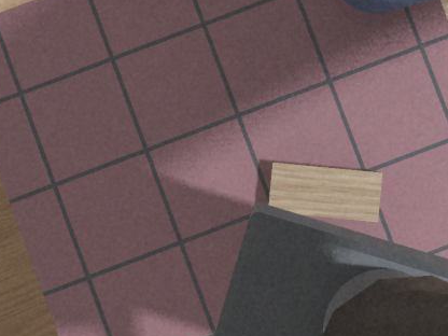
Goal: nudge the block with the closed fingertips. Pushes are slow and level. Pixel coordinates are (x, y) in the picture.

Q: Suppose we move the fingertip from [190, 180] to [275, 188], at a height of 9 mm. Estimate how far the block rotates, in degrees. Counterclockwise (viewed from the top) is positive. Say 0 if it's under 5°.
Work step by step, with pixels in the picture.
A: In the picture, it goes mostly right.
The center of mass is at [324, 191].
The push's line passes through the center of mass.
Pushing right, through the center of mass, slides it with almost no turn.
Answer: 0
